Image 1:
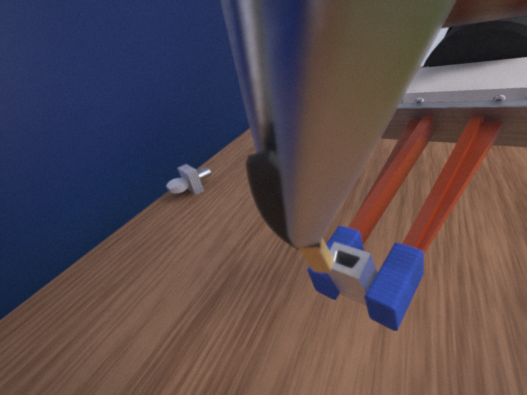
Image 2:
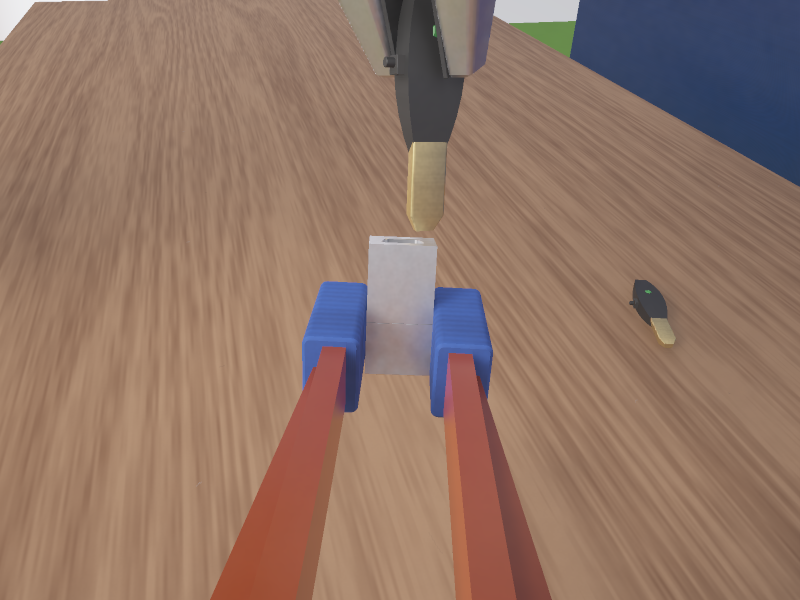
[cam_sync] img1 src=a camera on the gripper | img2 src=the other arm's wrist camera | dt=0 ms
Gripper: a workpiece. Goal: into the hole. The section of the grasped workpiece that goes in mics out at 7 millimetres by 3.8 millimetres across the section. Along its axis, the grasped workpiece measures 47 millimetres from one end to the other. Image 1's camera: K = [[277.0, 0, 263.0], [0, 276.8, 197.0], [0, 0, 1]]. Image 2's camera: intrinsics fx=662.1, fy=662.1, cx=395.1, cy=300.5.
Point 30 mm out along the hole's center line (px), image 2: (410, 65)
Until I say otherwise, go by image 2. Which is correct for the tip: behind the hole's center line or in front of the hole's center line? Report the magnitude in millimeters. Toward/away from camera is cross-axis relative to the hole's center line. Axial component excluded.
6.2 mm behind
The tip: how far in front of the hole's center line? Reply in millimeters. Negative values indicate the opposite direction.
-6.2
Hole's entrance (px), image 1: (345, 259)
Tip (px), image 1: (324, 269)
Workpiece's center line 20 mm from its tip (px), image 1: (303, 233)
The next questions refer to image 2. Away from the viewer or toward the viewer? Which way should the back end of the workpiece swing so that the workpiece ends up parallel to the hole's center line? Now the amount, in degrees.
1° away
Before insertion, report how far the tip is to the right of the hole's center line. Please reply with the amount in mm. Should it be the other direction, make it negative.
3.6
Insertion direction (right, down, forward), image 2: [-0.04, 0.97, 0.25]
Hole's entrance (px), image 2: (402, 240)
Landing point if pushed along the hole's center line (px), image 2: (422, 236)
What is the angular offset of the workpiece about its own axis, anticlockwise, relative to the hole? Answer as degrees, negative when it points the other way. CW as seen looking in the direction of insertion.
24
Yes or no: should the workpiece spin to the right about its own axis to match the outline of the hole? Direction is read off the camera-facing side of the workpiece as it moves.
No
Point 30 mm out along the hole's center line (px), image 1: (315, 198)
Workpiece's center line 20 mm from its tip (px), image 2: (427, 120)
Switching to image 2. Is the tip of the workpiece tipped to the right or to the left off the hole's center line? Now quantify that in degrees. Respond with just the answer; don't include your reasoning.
1° right
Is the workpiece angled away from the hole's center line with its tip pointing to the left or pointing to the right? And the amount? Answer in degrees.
1° right
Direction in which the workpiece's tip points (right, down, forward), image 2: [-0.03, 0.96, 0.27]
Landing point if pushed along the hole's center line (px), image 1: (325, 271)
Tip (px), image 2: (422, 230)
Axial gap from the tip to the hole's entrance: 1.2 mm
